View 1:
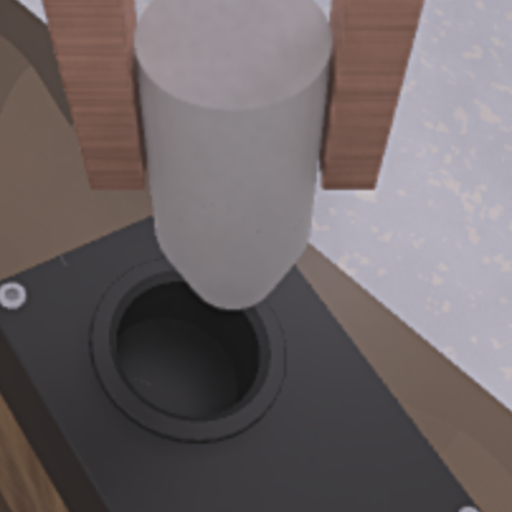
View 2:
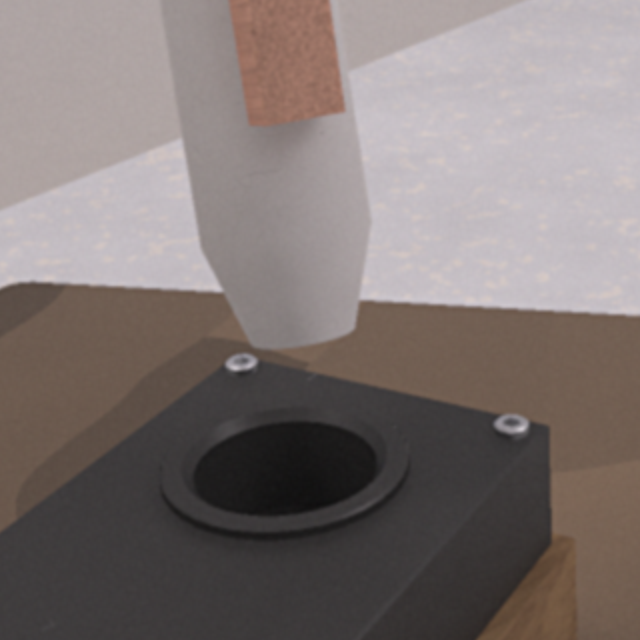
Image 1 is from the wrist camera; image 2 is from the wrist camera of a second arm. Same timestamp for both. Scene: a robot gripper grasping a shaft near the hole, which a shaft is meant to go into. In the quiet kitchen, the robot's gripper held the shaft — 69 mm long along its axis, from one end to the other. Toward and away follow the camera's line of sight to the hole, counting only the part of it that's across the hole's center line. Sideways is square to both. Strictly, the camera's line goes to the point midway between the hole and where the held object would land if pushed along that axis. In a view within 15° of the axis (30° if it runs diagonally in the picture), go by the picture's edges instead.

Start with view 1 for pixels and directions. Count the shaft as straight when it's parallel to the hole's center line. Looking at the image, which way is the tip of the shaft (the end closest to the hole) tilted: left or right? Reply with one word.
right
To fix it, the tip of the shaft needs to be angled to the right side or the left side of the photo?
It needs to be angled to the left side.
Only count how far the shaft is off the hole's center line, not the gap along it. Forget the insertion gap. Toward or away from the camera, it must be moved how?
Toward the camera
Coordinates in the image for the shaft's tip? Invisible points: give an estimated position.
(233, 270)
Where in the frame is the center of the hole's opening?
(191, 342)
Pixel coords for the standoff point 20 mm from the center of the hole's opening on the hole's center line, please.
(213, 301)
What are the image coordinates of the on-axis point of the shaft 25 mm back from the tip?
(233, 201)
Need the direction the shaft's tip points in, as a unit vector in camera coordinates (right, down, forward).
[0.00, 0.61, 0.79]
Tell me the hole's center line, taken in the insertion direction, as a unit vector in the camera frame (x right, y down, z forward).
[-0.27, 0.57, 0.77]
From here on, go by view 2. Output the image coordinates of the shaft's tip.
(303, 335)
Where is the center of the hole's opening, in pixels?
(284, 458)
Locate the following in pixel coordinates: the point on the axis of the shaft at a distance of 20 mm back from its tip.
(285, 227)
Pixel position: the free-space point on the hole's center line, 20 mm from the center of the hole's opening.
(275, 363)
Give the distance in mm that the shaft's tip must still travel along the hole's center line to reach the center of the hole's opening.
26 mm
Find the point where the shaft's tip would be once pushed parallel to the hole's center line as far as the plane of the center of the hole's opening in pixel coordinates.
(313, 458)
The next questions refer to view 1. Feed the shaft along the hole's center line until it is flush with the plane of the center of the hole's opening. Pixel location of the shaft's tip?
(203, 325)
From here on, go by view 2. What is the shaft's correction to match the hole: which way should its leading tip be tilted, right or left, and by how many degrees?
Left, 4 degrees
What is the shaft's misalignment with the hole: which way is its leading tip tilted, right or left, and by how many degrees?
Right, 4 degrees
